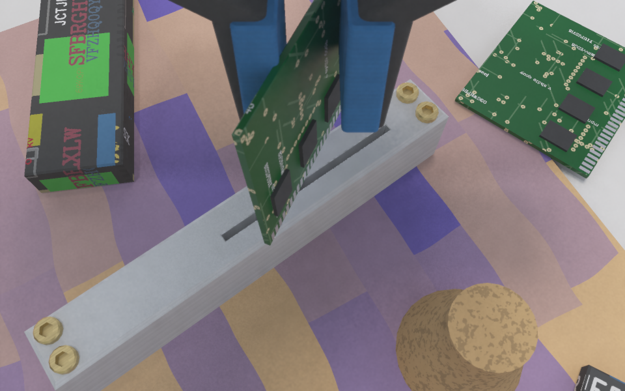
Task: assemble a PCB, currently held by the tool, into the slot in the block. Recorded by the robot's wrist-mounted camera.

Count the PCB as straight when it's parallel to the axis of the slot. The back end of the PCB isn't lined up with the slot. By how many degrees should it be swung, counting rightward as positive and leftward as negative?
+2°

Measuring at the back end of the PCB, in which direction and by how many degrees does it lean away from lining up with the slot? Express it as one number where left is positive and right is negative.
+2°

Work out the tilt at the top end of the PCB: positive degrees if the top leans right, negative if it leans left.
-2°

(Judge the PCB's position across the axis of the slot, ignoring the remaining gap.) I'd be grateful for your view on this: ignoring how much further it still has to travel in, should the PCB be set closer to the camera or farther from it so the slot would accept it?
closer

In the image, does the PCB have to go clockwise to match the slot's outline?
Yes.

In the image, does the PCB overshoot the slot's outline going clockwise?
No.

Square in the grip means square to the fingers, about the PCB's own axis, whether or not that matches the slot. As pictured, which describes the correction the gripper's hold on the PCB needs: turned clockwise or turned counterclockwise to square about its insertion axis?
It needs to be turned counterclockwise.

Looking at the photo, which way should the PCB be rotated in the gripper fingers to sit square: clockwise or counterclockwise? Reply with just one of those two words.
counterclockwise

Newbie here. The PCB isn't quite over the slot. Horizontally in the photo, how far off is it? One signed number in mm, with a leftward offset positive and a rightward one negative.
-2 mm

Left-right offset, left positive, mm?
-2 mm

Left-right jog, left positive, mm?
2 mm
